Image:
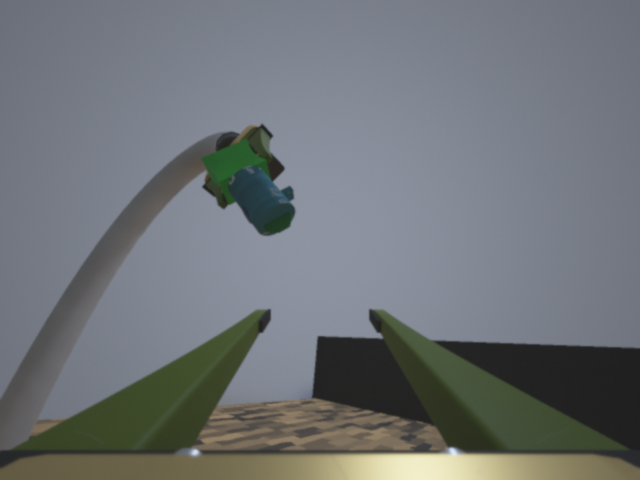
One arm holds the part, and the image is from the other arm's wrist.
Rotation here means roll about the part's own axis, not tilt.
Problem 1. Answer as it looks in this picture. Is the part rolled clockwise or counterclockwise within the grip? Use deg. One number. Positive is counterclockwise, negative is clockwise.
-26
